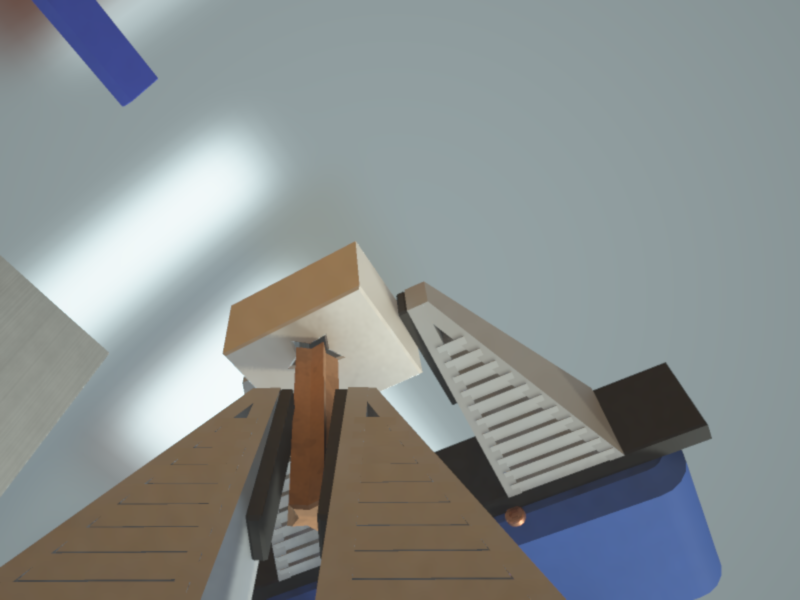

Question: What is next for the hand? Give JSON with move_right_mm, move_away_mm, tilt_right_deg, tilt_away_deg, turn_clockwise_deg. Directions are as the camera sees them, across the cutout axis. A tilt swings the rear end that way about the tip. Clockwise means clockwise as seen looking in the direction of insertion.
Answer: {"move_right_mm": -0.1, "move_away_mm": 0.3, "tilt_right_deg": 0, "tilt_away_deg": 0, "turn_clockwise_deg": 0}
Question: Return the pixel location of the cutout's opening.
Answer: (314, 356)
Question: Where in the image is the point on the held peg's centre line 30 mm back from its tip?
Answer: (313, 484)
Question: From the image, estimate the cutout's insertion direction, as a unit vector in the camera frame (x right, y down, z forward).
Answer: [-0.09, -0.59, 0.80]
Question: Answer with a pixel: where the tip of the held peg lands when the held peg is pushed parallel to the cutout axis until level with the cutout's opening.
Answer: (314, 354)
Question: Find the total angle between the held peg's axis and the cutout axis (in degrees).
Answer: 0.2°
